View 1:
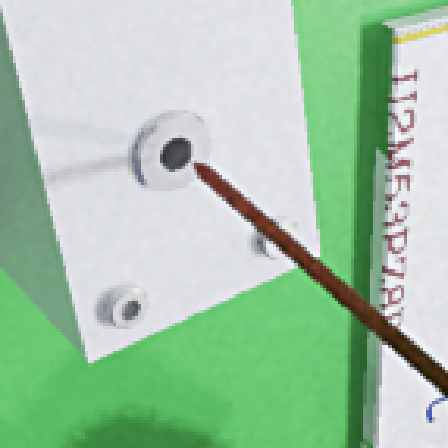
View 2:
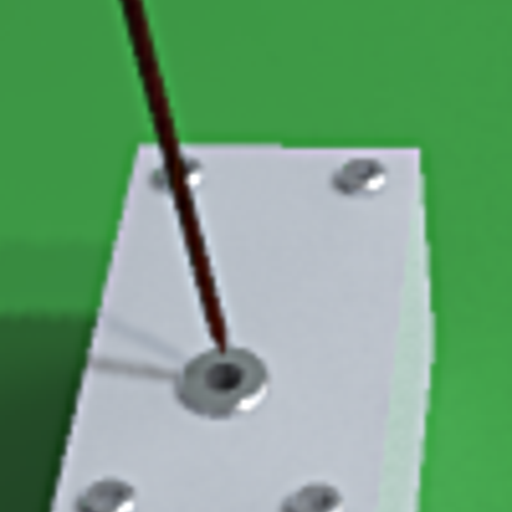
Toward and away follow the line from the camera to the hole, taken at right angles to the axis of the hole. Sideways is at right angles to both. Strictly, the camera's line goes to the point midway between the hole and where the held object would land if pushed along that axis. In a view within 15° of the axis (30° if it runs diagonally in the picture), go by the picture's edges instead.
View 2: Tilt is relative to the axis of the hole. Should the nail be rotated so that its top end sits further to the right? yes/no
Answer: yes

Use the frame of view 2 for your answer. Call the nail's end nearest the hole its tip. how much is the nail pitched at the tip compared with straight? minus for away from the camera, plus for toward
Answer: +5°

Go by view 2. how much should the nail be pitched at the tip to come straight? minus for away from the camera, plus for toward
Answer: -5°
